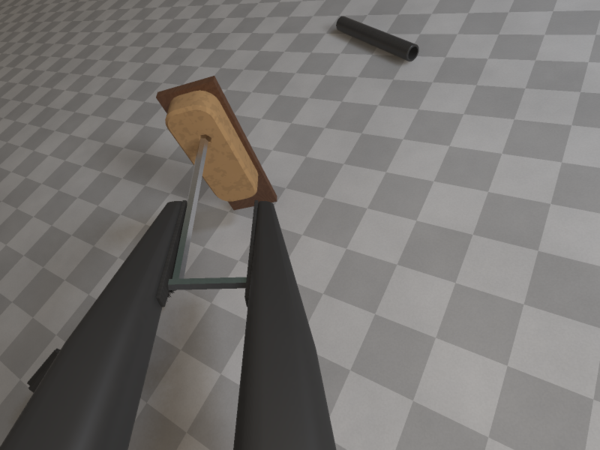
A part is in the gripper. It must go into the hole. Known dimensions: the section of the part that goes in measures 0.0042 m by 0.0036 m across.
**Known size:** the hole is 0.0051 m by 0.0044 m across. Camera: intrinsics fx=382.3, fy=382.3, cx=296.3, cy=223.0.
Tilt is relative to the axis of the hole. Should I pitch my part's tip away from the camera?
No.

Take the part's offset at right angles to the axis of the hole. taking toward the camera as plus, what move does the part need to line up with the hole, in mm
-2 mm

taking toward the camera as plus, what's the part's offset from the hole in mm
+2 mm
